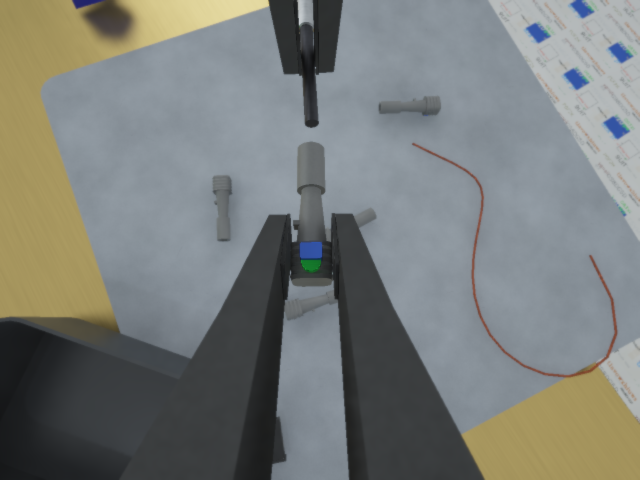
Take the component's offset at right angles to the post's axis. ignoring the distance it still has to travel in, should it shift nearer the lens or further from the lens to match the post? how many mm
nearer the lens, 2.0 mm
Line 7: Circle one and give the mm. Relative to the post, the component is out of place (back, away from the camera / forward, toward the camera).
Back, away from the camera, 2.0 mm
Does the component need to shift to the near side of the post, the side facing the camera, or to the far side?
near
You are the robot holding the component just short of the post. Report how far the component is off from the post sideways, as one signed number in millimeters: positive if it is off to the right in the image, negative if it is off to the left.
-1.0 mm
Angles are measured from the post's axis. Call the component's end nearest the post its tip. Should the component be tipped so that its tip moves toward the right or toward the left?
Its tip should move toward the left.
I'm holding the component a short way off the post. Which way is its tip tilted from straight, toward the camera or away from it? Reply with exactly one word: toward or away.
away
